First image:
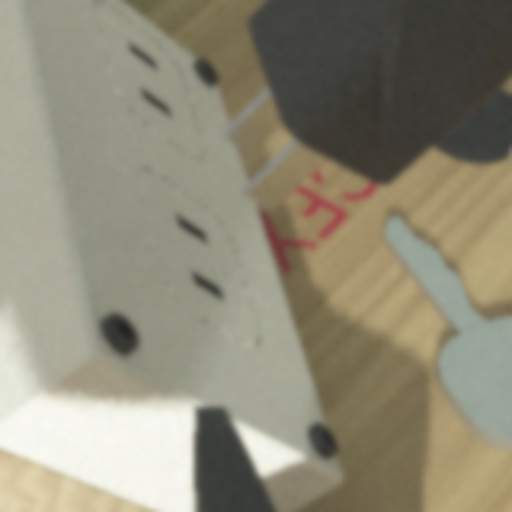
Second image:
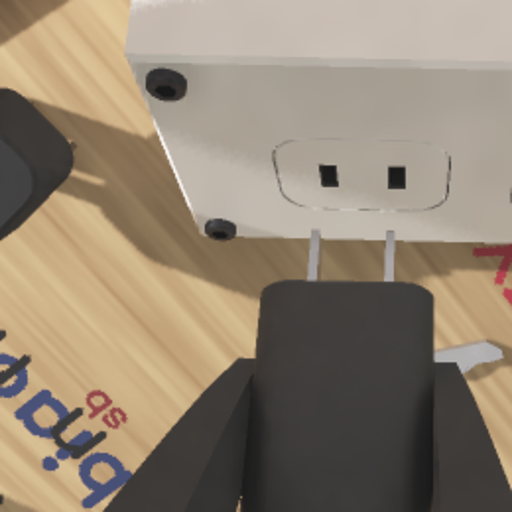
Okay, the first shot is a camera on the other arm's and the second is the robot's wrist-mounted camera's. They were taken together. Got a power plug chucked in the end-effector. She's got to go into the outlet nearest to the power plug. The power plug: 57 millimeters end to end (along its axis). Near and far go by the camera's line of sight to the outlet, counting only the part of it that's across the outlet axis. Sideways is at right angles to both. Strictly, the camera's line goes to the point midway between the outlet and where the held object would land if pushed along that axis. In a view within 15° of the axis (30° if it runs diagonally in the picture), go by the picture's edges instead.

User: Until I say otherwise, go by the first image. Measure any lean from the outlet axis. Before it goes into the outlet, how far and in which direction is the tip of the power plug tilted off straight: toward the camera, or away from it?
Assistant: 5° away from the camera
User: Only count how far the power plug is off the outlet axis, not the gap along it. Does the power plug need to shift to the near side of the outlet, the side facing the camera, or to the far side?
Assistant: far
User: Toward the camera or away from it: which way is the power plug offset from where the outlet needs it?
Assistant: Toward
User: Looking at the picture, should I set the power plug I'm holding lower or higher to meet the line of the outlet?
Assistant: lower
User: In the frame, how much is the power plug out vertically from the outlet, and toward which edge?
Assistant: 6 mm, toward the top edge
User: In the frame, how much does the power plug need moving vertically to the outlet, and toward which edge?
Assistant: 6 mm, toward the bottom edge
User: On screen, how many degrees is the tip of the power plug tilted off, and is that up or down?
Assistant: 6°, down
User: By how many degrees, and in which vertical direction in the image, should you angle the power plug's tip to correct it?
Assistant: 6° up
